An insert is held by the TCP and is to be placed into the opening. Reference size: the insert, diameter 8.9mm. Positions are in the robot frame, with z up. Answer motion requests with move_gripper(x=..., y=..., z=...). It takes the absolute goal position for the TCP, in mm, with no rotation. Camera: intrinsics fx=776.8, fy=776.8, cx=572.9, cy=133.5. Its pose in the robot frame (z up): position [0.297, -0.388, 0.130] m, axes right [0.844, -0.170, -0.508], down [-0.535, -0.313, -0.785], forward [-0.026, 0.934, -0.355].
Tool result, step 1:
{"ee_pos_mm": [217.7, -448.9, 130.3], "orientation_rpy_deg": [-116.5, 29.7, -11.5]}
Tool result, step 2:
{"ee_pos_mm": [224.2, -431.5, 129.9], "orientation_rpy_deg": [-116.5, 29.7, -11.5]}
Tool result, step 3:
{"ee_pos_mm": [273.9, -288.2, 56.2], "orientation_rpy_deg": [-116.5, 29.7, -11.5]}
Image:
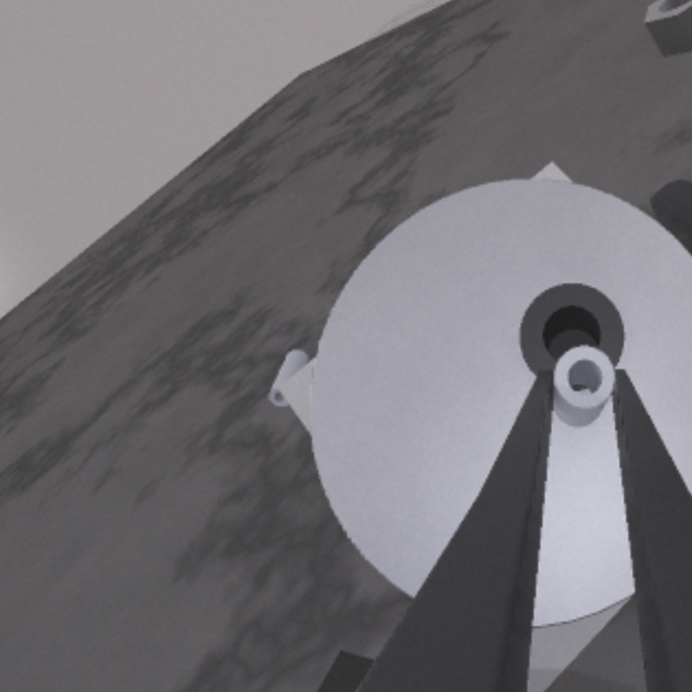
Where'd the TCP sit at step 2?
[224.2, -431.5, 129.9]

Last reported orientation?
[-116.5, 29.7, -11.5]

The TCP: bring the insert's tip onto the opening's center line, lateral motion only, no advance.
move_gripper(x=278.3, y=-280.3, z=62.9)

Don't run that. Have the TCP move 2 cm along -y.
move_gripper(x=273.9, y=-308.2, z=56.2)
